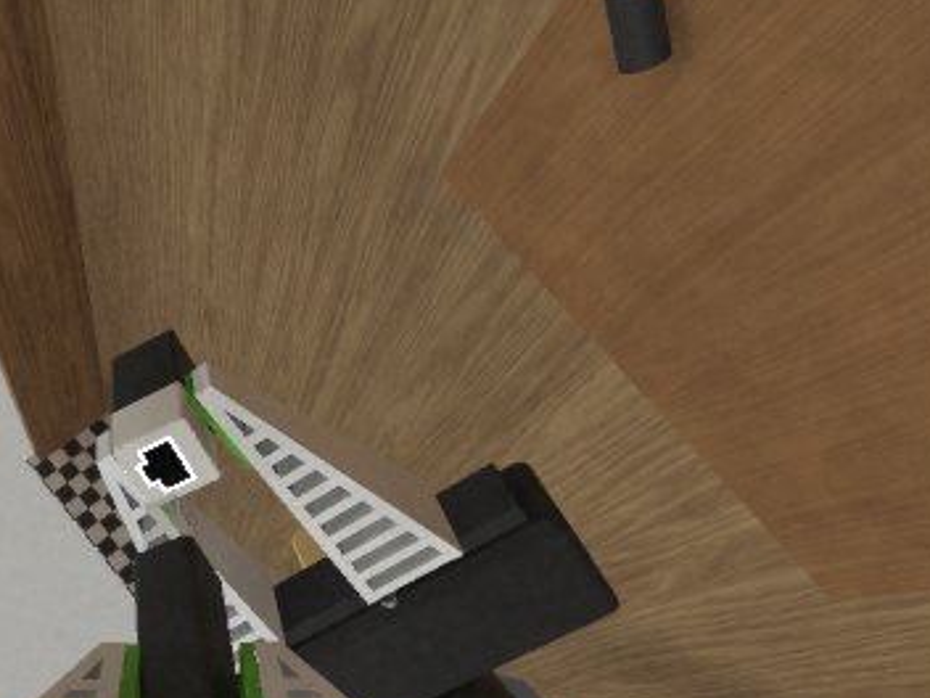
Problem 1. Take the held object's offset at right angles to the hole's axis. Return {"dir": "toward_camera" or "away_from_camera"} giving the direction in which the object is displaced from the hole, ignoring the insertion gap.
{"dir": "toward_camera"}

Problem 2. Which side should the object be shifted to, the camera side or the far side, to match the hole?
The far side, 6.8 mm.

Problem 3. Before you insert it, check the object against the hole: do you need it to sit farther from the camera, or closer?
Farther
